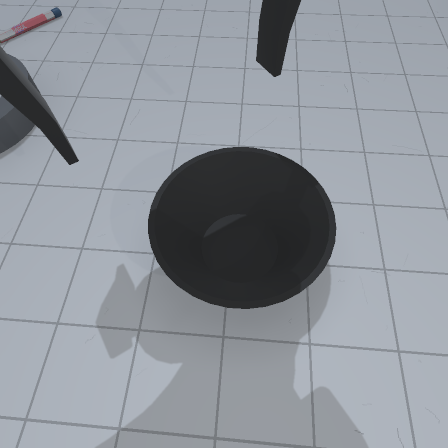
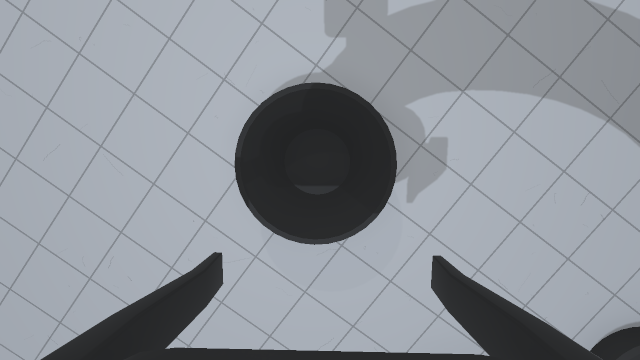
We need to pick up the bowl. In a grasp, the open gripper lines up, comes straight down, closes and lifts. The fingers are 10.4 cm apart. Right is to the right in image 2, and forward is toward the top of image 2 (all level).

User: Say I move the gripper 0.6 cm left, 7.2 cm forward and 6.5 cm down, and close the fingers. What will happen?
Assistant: It's held firmly, and lifts cleanly.

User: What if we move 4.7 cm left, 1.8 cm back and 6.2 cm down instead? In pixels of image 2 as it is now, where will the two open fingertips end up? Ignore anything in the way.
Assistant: (187, 255) and (333, 257)

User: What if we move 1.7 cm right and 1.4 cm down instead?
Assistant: (261, 258) and (454, 261)

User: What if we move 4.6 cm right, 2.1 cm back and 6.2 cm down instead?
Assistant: (318, 261) and (467, 263)

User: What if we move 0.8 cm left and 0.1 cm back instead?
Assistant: (206, 270) and (414, 274)

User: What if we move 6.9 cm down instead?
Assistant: (255, 229) and (399, 231)

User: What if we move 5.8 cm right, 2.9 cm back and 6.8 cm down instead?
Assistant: (334, 268) and (478, 270)

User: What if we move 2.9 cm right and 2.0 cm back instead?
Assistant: (281, 306) and (488, 310)
